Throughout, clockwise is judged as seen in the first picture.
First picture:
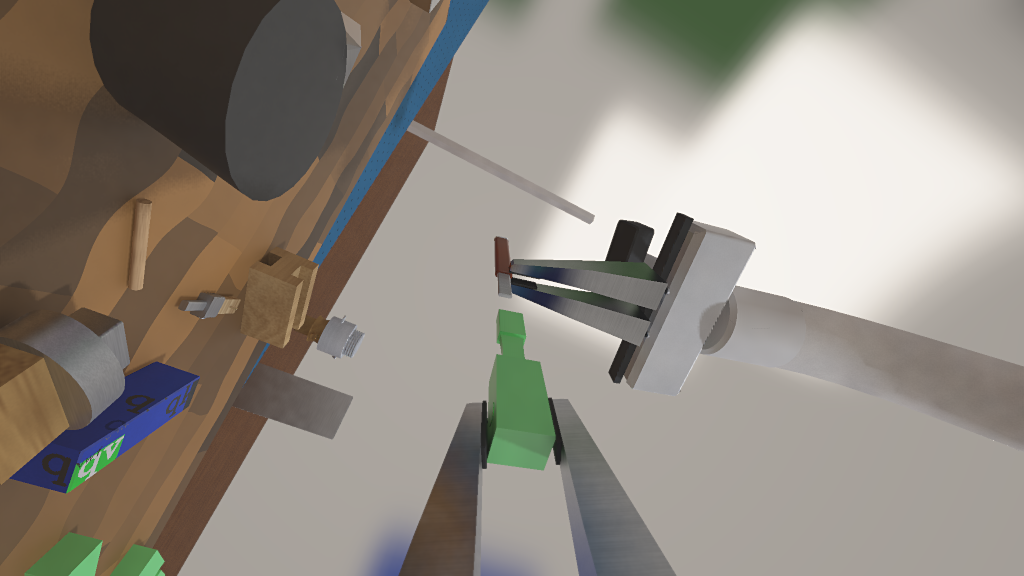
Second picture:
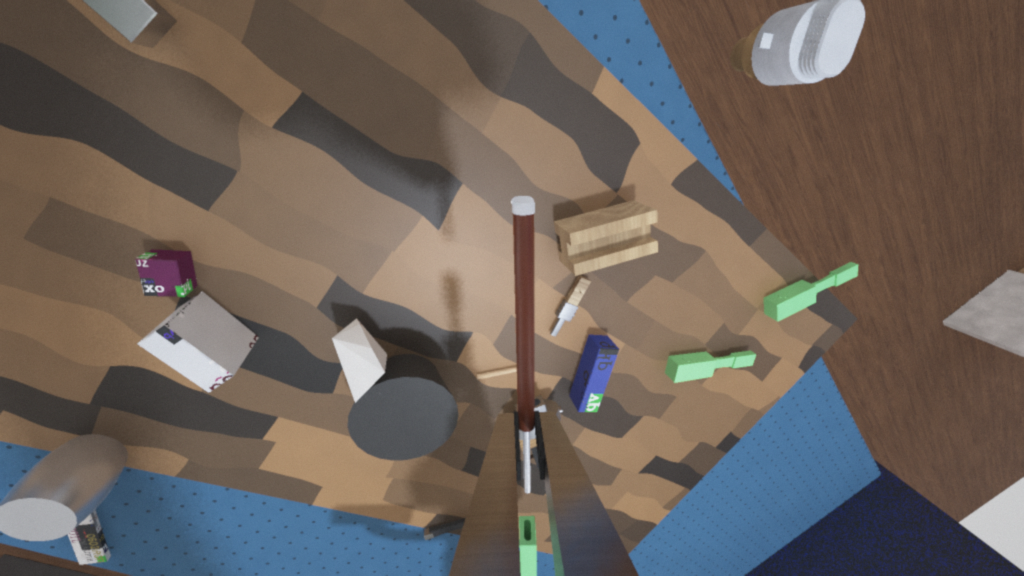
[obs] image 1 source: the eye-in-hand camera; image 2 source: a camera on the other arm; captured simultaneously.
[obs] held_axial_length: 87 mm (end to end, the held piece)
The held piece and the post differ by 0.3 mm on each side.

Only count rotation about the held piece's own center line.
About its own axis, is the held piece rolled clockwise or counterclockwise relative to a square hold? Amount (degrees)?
clockwise, 15 deg
